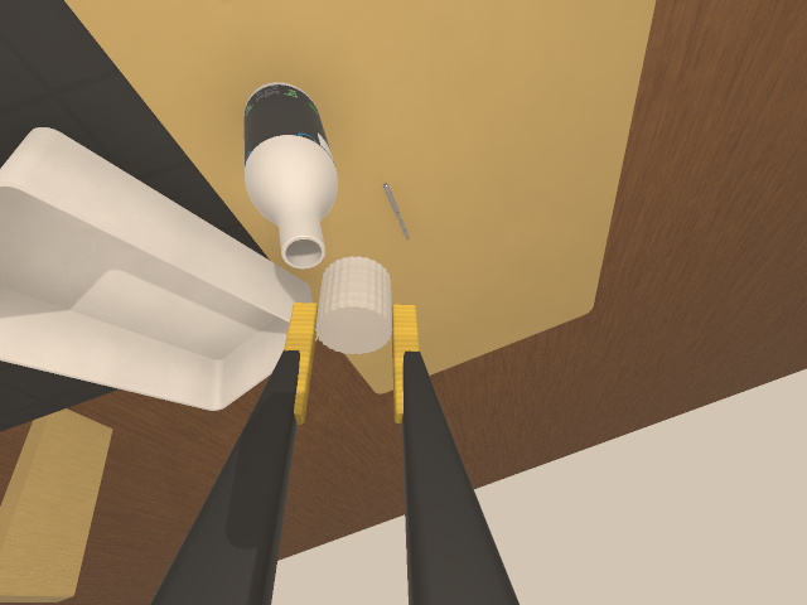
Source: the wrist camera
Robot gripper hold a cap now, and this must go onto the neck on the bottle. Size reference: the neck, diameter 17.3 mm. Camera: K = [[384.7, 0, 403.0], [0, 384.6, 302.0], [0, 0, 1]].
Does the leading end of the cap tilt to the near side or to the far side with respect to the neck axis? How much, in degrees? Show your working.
If it were straight, the cap would be seen about 45° from end-on
It's seen about 44° from end-on
Its back end leans 45 - 44 = 1° to the near side, so its leading end points to the far side
So: Far side, 1°
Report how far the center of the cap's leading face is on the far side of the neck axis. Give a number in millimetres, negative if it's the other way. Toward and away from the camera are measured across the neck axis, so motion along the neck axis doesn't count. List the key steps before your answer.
Leading end at [356, 282], neck at [304, 253]
Gap along the axis ≈ 24.3 mm
Pushed straight on, it lands at [345, 241]
Its miss has a component of 4.6 px to the near side
Scale that way ≈ 1.94 px/mm
Offset = 4.6 / 1.94 = 2.4 mm
So: -2.4
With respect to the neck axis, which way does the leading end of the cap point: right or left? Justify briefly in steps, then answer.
Leading end at [356, 282]
20 mm back along its center line: [354, 324]
If it were straight, that would be at [368, 324]
The difference has a component of 13.5 px left
At about 3.04 px/mm, that's 13.5 / 3.04 = 4.4 mm
Its back end leans asin(4.4 / 20) = 13° that way, so its leading end points right
So: Right
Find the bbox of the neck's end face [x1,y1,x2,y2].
[281, 235, 325, 269]
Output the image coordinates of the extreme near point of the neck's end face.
[299, 236]
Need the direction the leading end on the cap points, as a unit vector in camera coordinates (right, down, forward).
[-0.04, -0.73, 0.68]
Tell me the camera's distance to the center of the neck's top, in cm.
16.1 cm
